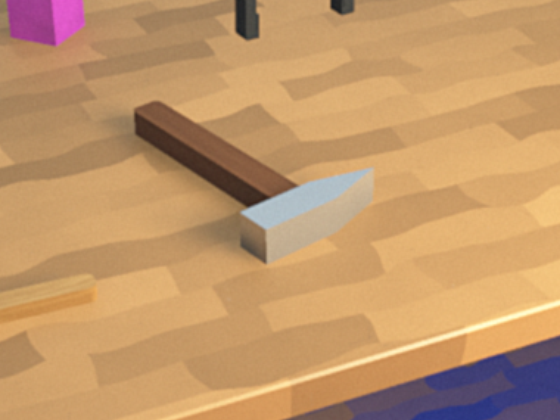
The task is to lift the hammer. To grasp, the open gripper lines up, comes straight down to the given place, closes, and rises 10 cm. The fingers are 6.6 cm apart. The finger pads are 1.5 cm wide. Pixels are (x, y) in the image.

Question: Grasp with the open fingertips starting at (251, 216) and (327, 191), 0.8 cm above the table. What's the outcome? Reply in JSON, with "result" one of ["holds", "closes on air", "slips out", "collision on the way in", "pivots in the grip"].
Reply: {"result": "holds"}
